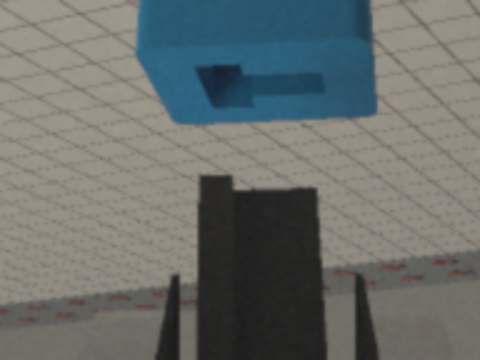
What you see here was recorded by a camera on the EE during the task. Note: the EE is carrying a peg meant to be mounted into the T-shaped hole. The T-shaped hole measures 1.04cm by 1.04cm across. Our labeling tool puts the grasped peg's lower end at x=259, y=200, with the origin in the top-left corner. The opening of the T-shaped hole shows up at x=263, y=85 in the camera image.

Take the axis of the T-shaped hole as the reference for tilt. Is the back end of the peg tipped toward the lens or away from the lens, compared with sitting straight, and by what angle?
Toward the lens, 9°

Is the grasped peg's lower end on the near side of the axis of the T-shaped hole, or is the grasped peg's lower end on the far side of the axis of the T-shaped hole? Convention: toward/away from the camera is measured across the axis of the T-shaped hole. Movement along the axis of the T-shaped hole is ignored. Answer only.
Near side

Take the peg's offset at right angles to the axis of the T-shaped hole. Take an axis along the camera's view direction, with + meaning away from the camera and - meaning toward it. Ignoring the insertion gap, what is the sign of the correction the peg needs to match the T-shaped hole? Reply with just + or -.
+

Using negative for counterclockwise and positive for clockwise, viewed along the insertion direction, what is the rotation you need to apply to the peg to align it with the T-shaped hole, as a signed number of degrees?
-7°
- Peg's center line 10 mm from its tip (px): x=262, y=333
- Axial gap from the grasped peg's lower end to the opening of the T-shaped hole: 10.1 mm
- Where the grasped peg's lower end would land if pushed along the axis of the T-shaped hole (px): x=258, y=76
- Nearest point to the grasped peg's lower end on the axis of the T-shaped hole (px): x=264, y=207
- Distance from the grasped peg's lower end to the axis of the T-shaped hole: 2.2 mm
